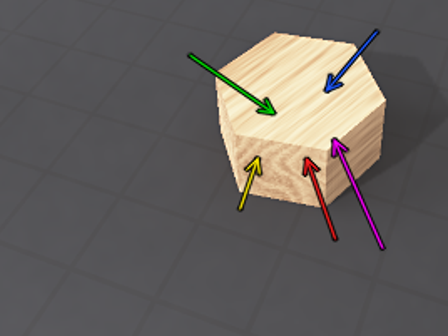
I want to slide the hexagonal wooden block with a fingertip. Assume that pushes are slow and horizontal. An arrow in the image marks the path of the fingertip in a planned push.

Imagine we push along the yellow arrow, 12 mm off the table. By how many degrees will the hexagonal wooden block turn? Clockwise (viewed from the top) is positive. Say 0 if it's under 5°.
14
